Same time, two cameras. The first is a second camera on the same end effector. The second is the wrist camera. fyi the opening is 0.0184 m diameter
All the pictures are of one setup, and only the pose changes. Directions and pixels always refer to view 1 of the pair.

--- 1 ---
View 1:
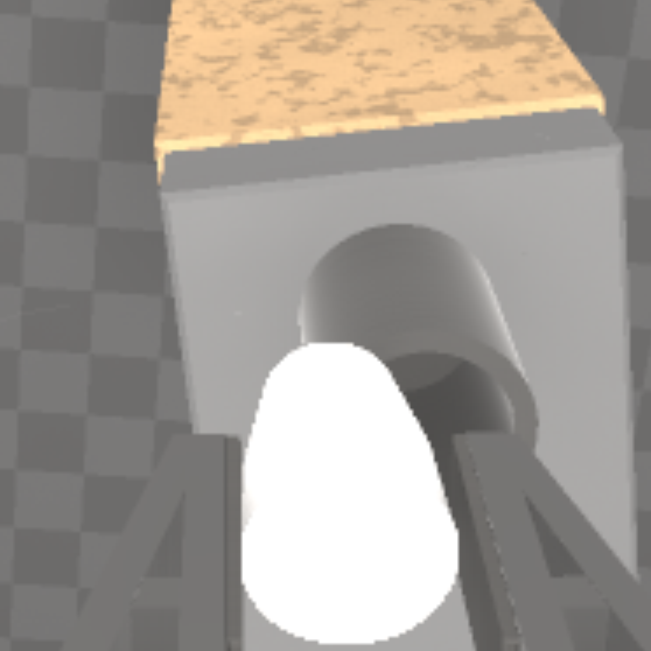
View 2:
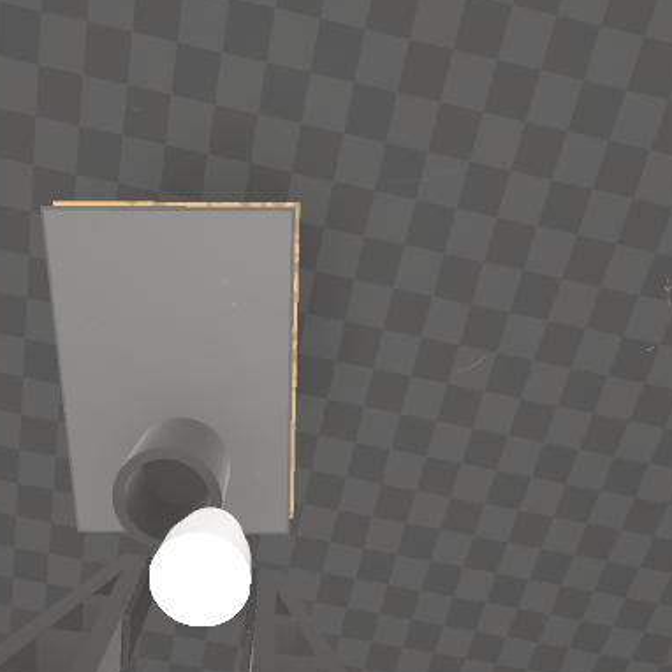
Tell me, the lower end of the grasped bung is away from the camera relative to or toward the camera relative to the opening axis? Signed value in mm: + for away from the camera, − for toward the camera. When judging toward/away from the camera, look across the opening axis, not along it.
-7.5
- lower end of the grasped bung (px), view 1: (329, 399)
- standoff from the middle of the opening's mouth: 3.3 mm

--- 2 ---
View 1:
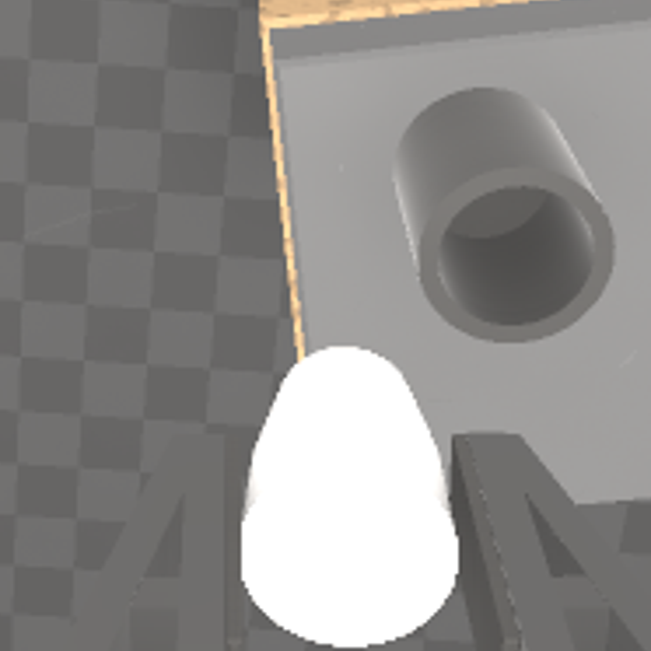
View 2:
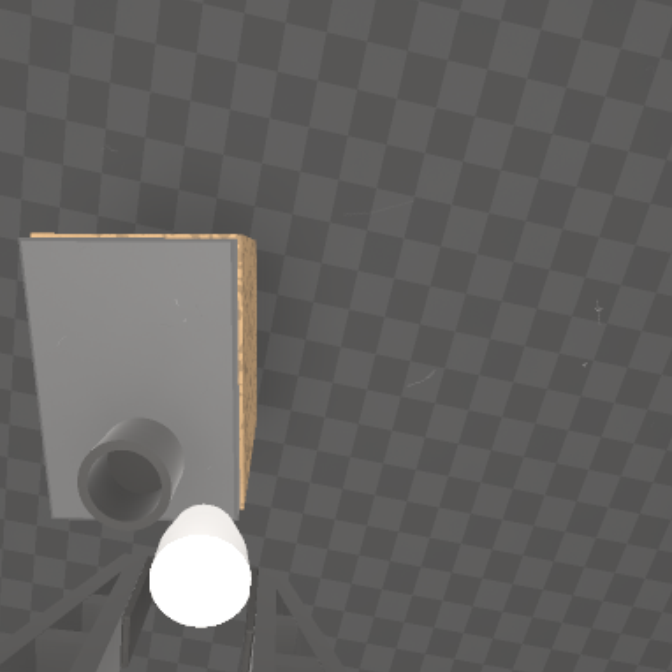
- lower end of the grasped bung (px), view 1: (344, 406)
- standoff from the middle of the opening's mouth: 29.2 mm

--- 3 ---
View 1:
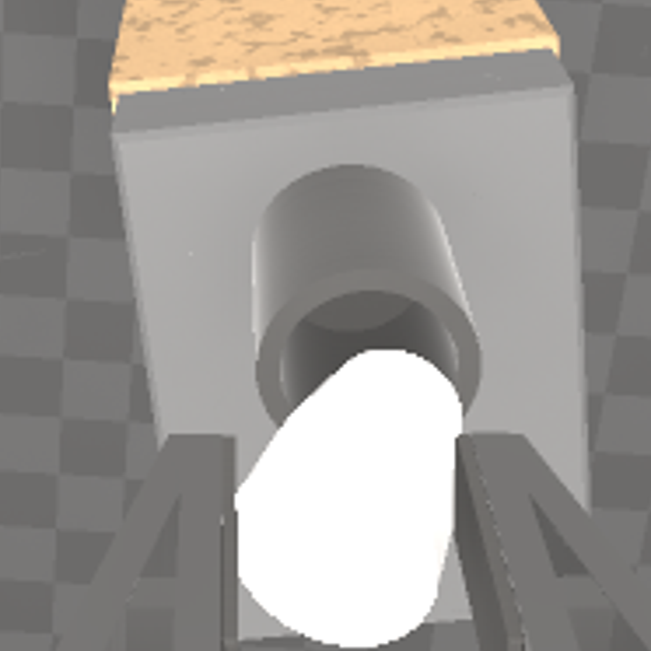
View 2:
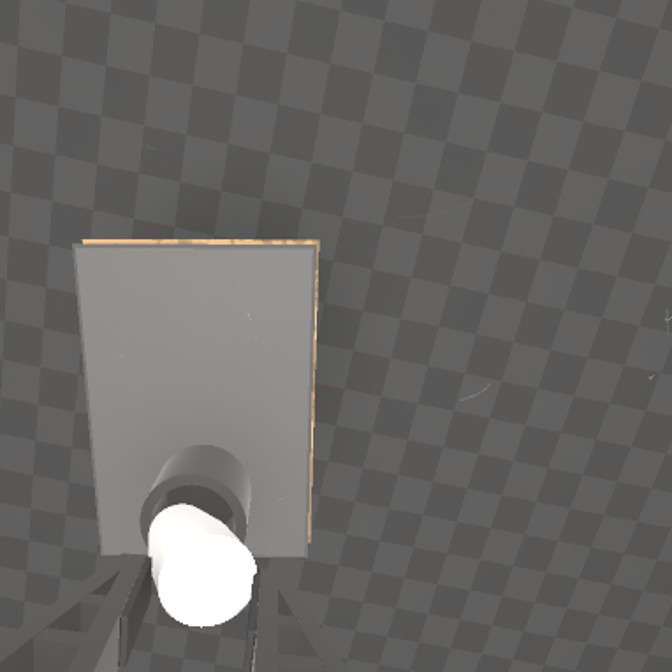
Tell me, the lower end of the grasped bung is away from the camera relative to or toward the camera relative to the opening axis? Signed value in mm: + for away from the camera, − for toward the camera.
0.7
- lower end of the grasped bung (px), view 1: (395, 409)
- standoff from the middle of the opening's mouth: 6.7 mm

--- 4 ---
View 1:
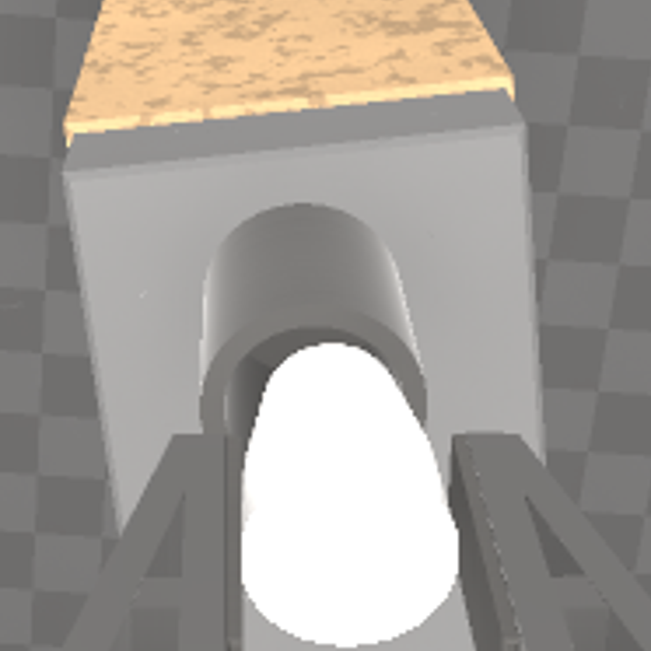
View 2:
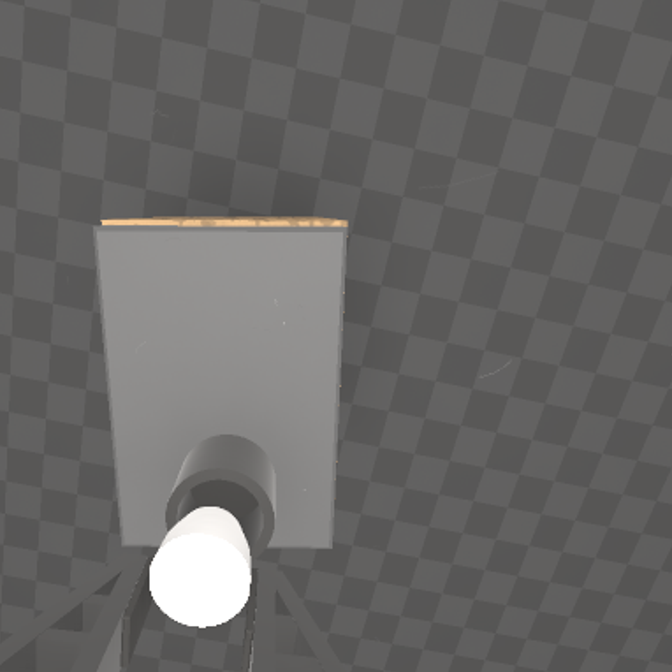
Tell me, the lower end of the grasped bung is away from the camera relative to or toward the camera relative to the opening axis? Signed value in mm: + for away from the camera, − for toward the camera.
-2.2
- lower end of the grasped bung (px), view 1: (330, 402)
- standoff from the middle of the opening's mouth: 3.1 mm
